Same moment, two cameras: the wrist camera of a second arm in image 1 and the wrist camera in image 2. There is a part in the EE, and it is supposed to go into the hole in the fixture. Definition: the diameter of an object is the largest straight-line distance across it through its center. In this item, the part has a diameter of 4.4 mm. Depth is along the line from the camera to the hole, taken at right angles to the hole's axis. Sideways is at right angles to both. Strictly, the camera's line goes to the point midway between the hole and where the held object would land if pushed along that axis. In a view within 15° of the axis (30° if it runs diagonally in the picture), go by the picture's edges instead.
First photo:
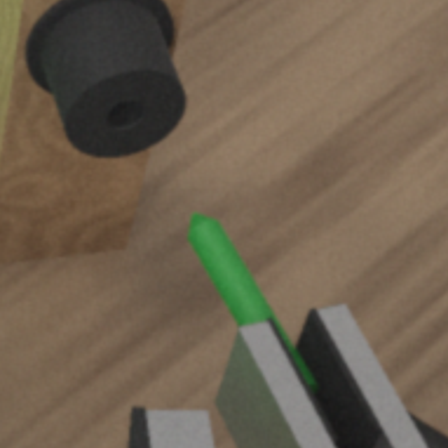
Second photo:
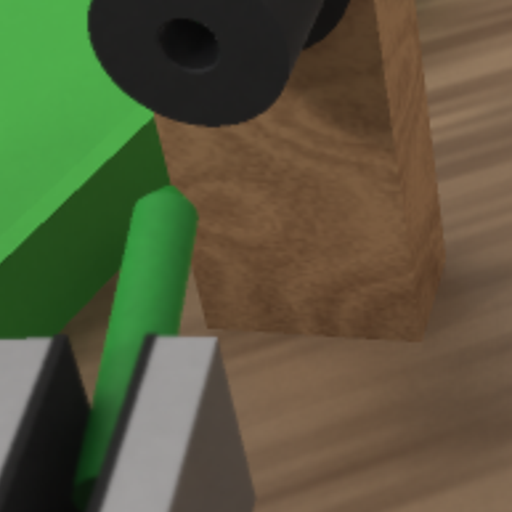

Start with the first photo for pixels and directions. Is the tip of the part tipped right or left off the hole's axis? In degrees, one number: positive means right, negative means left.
-9
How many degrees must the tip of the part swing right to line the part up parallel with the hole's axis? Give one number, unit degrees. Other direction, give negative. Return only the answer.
9
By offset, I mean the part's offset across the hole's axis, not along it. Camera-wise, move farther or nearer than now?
Nearer
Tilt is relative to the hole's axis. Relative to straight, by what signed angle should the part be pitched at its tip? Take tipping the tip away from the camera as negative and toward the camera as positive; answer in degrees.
-6°
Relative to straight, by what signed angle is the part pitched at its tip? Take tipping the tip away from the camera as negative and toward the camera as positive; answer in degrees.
+6°
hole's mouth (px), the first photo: [125, 115]
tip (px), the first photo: [194, 215]
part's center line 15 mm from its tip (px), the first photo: [251, 311]
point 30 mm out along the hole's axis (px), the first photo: [193, 301]
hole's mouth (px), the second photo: [188, 45]
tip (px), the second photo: [171, 190]
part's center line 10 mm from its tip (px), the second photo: [151, 291]
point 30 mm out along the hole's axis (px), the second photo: [44, 310]
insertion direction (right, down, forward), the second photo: [0.10, -0.64, 0.76]
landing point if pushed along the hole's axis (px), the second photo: [240, 52]
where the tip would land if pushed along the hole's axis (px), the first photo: [156, 114]
